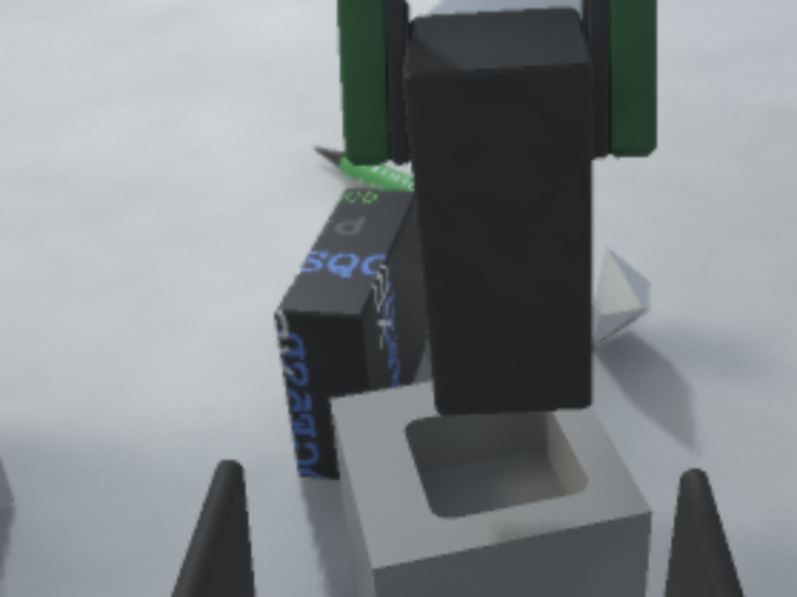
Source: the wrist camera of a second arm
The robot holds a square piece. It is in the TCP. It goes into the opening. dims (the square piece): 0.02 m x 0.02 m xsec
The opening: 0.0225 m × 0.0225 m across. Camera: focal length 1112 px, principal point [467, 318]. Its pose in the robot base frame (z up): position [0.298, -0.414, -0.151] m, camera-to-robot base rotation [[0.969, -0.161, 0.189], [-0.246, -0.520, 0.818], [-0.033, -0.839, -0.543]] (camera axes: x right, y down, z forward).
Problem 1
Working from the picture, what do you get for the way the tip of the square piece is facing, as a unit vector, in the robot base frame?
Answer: [0.03, -0.01, -1.00]
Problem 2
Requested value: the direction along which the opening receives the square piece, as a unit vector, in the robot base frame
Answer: [0.00, 0.00, -1.00]
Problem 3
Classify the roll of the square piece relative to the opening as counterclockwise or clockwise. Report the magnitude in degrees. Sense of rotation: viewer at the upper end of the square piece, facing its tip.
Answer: 14 degrees clockwise
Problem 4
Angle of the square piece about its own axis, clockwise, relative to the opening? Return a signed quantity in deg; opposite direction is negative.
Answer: 14
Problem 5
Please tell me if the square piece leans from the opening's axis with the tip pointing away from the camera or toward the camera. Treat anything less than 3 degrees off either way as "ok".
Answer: ok
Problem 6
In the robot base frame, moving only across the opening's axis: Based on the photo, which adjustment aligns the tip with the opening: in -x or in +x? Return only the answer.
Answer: -x
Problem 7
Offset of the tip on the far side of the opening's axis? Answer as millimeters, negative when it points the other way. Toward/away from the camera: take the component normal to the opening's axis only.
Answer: -2.9
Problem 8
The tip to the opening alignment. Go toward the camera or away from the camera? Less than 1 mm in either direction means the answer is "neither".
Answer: away
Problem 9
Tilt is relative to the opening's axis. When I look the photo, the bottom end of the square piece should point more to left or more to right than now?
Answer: left
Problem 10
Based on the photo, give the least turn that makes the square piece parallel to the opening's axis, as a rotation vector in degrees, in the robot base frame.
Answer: [0, 2, 0]
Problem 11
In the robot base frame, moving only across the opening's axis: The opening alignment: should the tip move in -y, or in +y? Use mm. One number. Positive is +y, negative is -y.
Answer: 3.6
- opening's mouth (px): [493, 454]
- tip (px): [511, 368]
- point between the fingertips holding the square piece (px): [499, 159]
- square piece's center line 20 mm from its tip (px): [505, 237]
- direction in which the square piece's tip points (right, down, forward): [0.06, 0.84, 0.54]
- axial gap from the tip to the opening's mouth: 17.2 mm
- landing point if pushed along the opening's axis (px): [513, 467]
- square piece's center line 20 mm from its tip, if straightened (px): [509, 236]
